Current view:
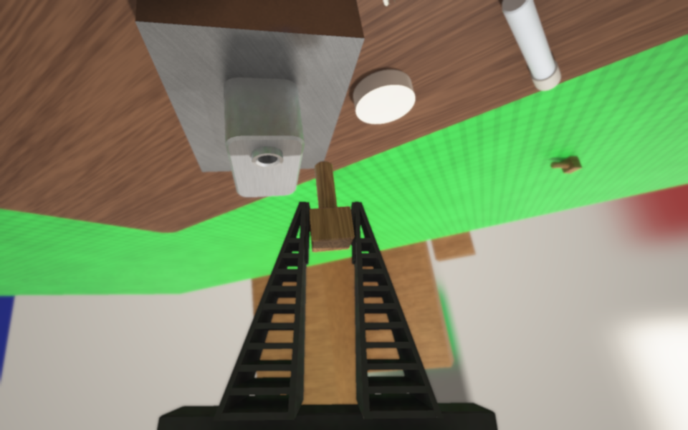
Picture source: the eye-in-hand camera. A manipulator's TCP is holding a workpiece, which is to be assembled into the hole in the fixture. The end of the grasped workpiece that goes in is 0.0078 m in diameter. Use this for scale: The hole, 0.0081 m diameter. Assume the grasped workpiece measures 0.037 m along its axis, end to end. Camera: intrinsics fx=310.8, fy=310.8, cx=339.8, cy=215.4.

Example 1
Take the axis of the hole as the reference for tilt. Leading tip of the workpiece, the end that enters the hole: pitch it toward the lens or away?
Toward the lens
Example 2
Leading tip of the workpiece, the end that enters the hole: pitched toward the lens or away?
Away
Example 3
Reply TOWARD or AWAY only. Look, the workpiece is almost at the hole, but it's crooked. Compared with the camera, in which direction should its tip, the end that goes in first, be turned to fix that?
TOWARD
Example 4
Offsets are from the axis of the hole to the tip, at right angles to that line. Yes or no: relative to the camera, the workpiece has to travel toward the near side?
Yes
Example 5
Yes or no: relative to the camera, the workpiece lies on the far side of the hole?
Yes
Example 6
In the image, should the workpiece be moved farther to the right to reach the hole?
No
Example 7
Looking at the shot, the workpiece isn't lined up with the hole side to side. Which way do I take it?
Left
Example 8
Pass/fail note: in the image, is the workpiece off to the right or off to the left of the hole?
Off to the right
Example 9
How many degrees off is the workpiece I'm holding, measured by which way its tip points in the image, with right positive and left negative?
2°
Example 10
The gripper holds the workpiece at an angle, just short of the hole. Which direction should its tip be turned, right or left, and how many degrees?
Left, 2 degrees
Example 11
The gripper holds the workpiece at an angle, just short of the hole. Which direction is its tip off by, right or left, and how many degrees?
Right, 2 degrees
